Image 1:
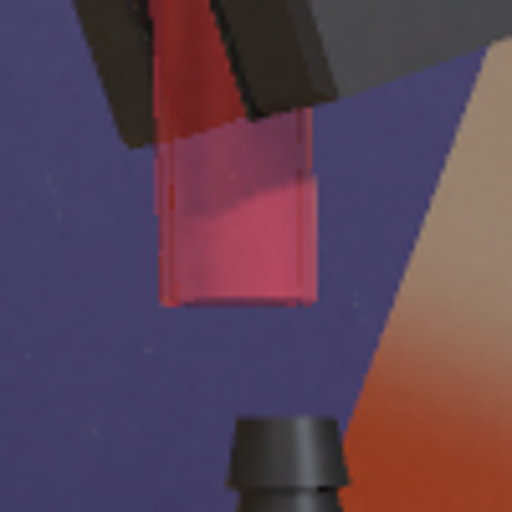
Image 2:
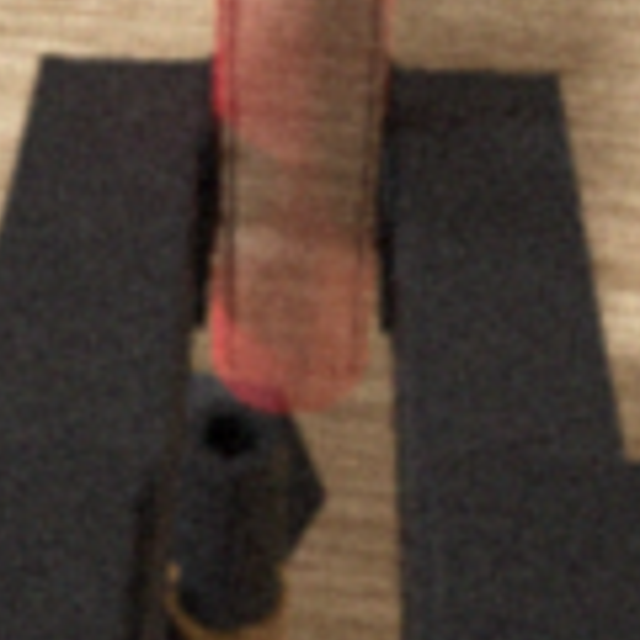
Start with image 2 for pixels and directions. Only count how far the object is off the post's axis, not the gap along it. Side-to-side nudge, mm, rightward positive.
-5.1 mm
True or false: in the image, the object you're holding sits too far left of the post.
False
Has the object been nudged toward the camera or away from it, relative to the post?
Away from it
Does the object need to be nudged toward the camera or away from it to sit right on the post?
Toward it
